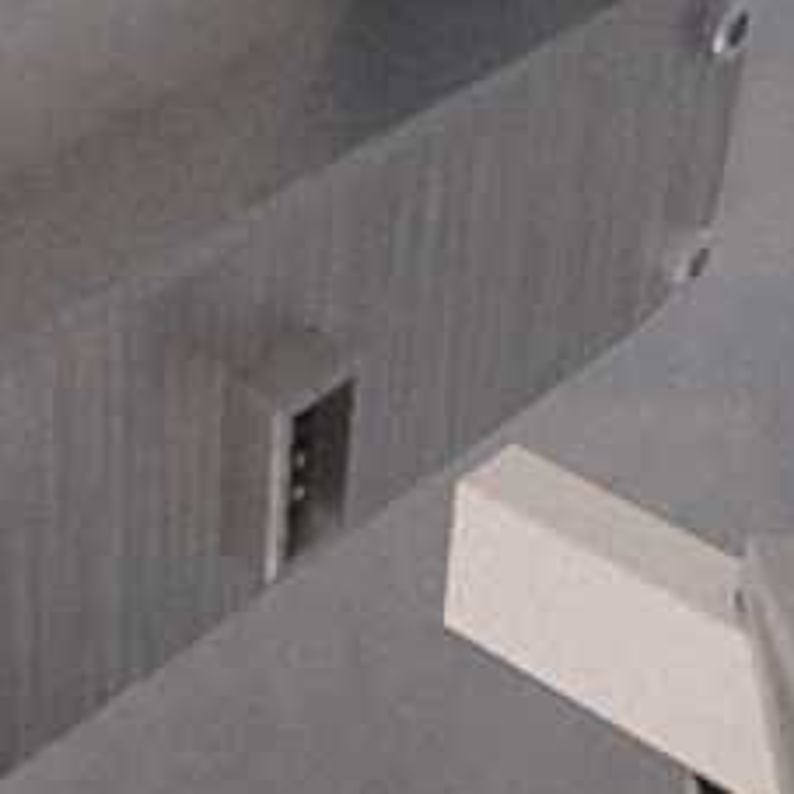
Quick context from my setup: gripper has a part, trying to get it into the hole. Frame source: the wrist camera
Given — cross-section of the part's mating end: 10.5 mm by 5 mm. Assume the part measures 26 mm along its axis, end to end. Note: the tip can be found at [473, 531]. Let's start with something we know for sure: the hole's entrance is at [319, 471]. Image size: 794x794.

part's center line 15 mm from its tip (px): [696, 654]
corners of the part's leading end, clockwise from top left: [454, 479], [508, 441], [491, 581], [439, 620]
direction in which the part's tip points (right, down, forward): [-0.71, -0.40, 0.58]
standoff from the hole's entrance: 10.1 mm
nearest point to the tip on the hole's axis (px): [453, 546]
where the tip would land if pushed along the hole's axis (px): [338, 457]
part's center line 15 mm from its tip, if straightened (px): [696, 654]

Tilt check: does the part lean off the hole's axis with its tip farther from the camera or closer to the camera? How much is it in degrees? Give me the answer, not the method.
0 deg

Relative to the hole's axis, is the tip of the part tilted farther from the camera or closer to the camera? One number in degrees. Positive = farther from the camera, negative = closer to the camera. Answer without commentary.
0

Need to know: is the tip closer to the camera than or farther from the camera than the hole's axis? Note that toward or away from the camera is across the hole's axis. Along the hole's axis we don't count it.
farther

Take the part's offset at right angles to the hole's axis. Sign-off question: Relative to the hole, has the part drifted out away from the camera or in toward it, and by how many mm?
Out away from the camera, 1.3 mm
